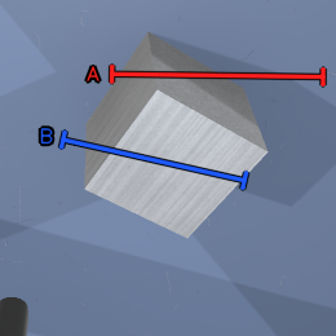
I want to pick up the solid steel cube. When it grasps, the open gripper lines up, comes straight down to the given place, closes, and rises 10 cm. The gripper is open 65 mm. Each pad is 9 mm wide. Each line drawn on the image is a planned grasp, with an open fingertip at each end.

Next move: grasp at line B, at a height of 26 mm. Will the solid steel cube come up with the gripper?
Yes
